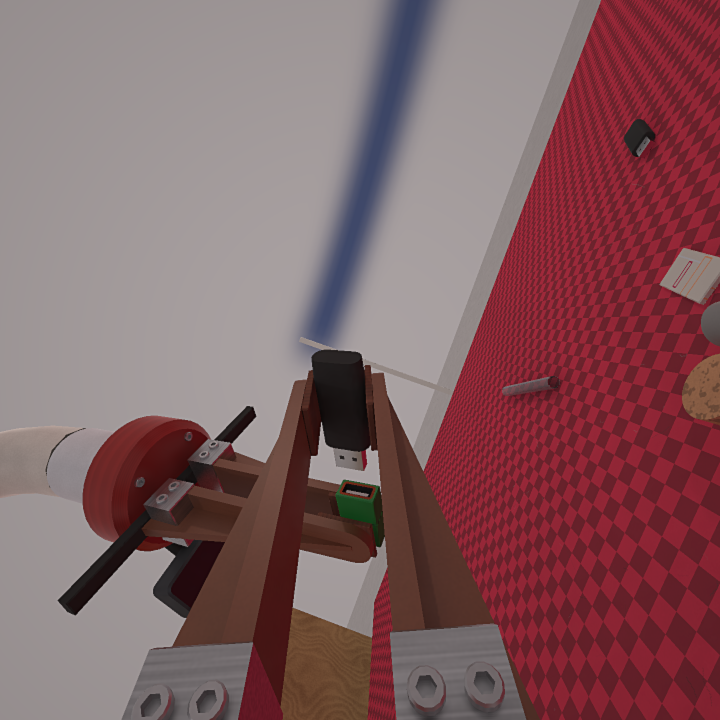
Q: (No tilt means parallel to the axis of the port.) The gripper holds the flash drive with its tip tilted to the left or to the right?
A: The tip is tilted to the left.
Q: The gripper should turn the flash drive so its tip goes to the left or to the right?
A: So the tip goes to the right.
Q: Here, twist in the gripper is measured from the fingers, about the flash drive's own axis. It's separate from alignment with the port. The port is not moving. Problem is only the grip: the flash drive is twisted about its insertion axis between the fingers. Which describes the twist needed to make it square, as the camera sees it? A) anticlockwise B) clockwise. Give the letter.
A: A
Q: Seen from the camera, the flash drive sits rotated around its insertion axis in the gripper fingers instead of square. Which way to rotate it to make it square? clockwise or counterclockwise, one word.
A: counterclockwise
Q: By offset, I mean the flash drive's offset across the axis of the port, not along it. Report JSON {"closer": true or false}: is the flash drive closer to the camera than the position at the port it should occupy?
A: {"closer": false}
